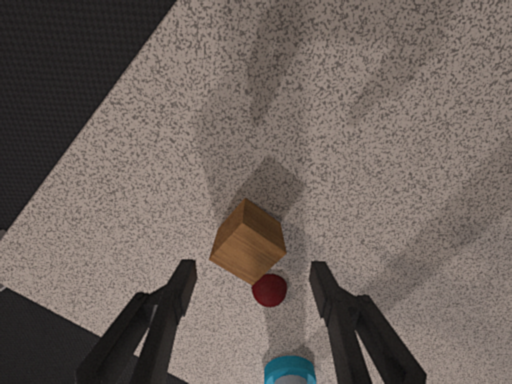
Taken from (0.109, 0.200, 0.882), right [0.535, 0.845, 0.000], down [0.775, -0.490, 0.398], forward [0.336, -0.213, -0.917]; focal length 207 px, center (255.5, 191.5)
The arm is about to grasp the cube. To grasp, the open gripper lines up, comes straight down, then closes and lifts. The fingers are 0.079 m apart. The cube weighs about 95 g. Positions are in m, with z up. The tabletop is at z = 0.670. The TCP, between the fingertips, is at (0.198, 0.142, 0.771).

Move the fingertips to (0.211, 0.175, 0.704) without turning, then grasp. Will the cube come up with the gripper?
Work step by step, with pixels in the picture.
Open fingertips: (249, 212) and (329, 213)
Their height above the table: 0.034 m
Way in: a finger hits the cube at (248, 226).
Answer: No.
